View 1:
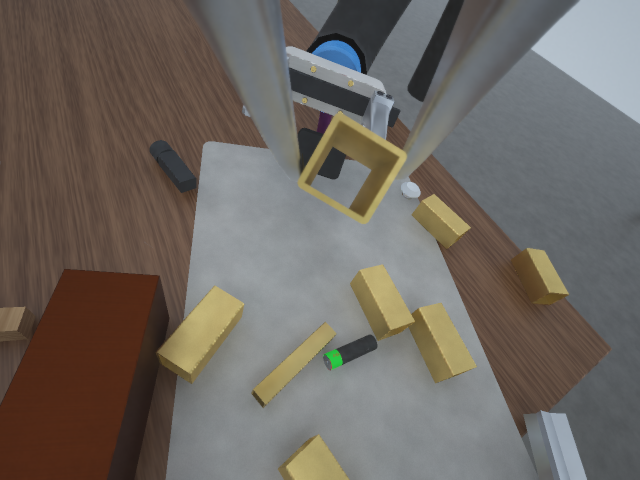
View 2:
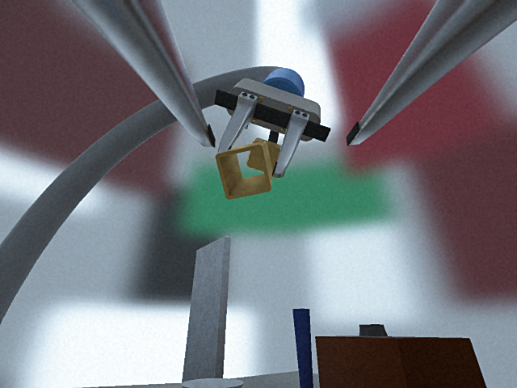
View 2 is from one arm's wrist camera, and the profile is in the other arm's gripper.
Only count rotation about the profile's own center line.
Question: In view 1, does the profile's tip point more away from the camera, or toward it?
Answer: away

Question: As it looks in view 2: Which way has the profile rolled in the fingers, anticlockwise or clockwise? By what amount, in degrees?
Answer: anticlockwise, 31 degrees

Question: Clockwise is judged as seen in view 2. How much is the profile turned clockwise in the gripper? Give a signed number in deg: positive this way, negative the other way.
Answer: -31
